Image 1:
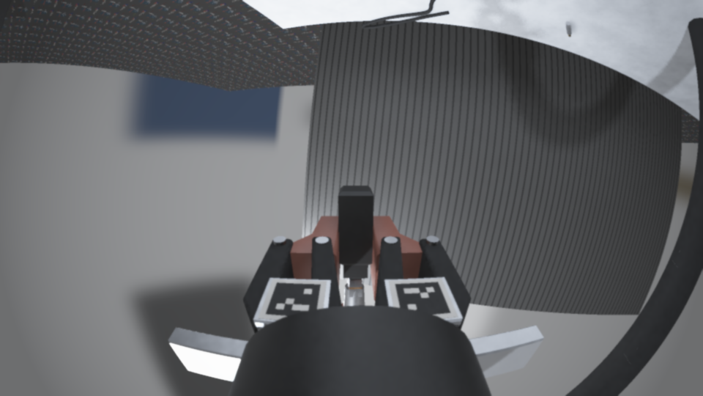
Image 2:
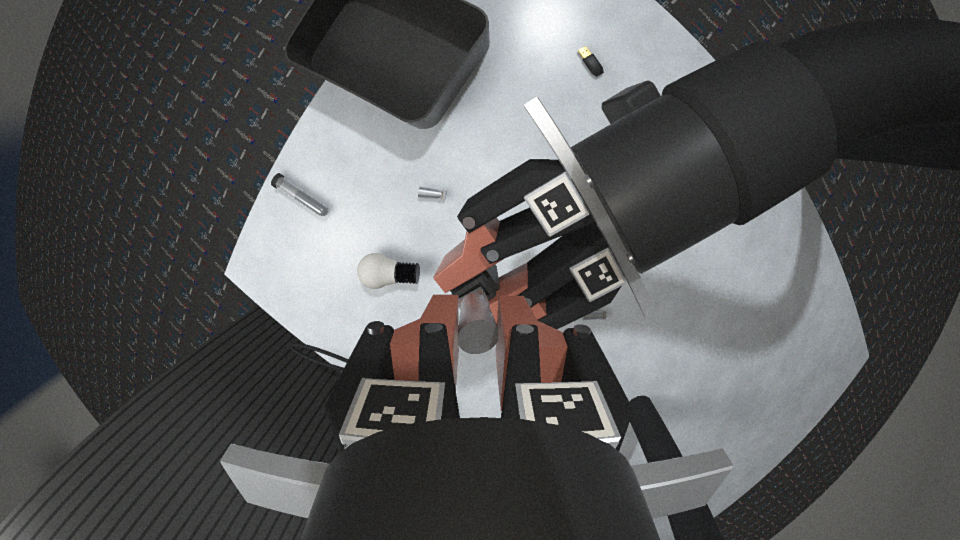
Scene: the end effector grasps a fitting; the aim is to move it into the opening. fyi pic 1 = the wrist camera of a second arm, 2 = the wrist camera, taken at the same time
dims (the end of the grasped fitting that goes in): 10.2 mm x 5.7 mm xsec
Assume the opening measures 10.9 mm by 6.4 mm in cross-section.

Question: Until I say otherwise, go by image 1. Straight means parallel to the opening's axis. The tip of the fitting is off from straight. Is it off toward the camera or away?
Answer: away

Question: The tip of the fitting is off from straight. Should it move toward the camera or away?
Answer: toward

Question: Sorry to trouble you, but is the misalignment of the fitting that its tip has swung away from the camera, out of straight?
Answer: Yes
